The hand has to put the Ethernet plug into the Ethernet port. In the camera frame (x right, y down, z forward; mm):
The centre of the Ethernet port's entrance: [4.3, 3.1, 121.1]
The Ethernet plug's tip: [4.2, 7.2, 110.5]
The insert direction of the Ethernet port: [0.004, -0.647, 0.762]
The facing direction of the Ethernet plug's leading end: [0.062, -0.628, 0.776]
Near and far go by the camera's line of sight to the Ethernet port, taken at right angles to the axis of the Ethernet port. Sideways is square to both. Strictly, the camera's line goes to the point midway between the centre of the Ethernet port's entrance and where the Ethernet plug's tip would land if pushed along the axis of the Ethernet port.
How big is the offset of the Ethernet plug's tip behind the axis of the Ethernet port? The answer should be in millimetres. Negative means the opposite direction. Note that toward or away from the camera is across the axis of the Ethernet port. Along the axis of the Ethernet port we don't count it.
-3.7
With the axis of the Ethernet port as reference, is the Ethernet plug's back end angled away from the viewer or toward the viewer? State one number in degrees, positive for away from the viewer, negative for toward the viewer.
-2
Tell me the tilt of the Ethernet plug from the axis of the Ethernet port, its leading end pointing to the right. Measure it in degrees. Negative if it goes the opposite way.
3
